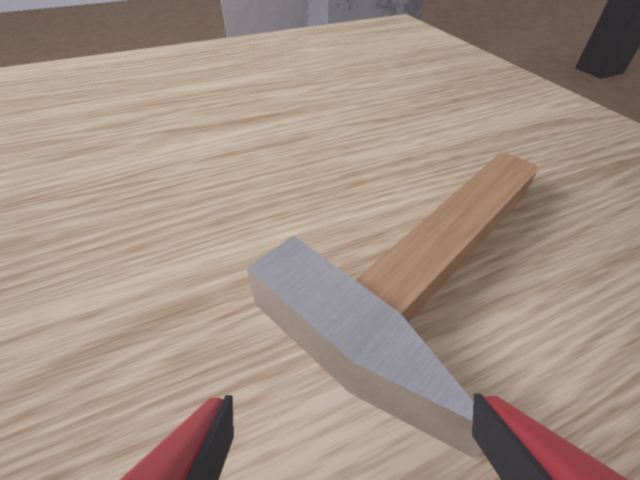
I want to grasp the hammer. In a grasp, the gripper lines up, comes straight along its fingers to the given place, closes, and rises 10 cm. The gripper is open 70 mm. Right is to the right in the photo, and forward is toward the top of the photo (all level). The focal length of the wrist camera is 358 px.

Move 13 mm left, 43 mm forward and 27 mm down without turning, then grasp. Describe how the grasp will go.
A finger hits the hammer on the way in.

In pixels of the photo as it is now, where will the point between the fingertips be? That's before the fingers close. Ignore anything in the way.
(312, 330)
